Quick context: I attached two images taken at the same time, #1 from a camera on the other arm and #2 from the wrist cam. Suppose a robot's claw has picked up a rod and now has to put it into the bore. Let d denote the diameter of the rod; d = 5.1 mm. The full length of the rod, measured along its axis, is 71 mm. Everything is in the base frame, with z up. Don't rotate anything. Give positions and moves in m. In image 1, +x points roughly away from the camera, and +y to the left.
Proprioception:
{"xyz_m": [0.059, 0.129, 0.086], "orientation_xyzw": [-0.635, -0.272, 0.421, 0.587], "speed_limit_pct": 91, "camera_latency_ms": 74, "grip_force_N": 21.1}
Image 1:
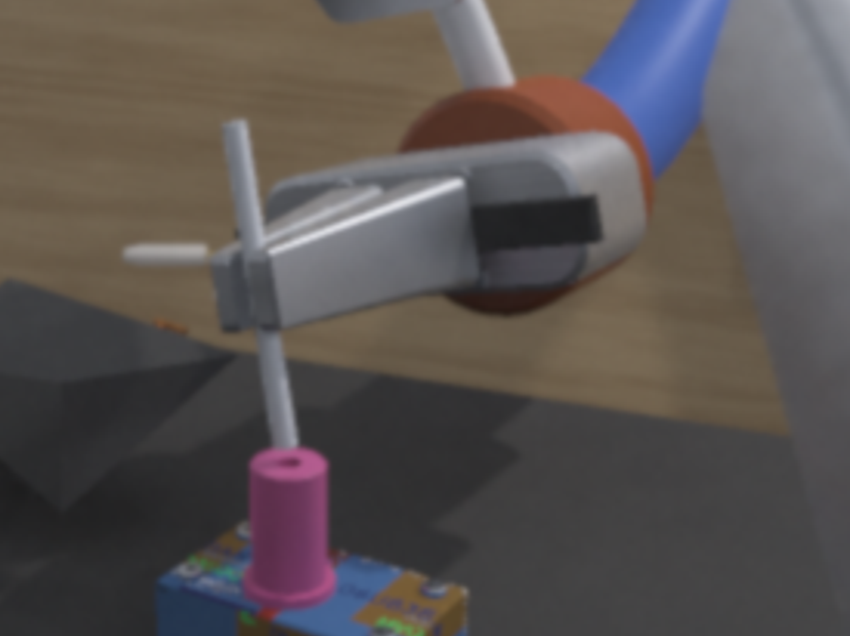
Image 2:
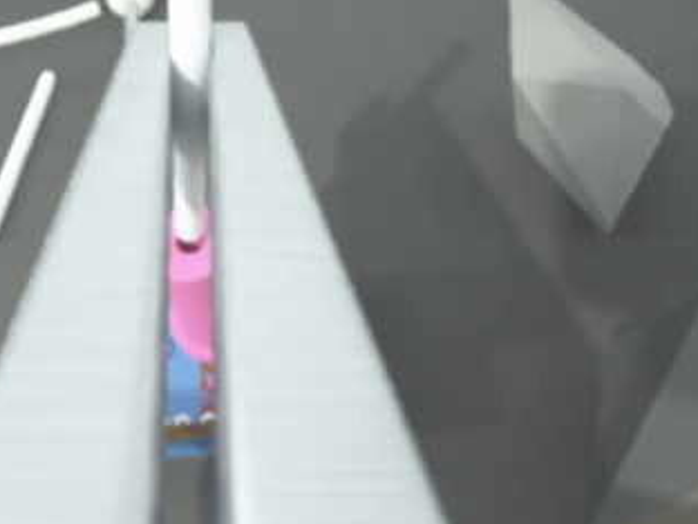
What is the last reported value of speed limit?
91%

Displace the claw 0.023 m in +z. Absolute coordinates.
[0.059, 0.129, 0.109]
